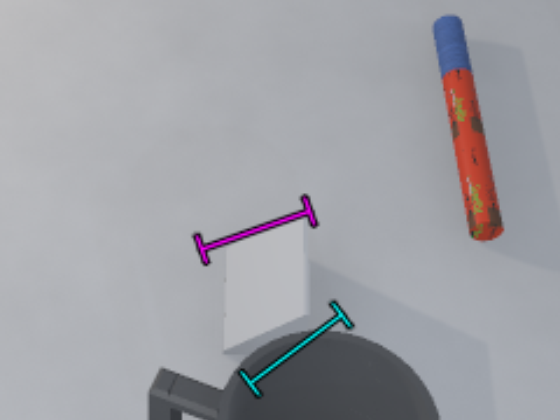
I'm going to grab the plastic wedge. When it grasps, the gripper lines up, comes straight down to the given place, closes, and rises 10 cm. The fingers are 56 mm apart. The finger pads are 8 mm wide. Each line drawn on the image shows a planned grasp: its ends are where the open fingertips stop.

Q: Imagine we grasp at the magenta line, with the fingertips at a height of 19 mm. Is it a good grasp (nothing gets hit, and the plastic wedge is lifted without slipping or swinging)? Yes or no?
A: No
